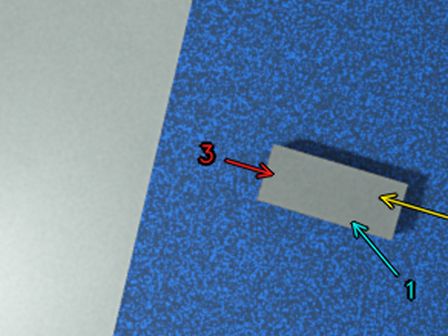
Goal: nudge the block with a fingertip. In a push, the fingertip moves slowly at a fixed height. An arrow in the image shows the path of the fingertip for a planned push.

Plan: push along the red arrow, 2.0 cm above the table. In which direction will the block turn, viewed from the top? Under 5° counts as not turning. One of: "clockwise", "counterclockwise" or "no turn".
no turn
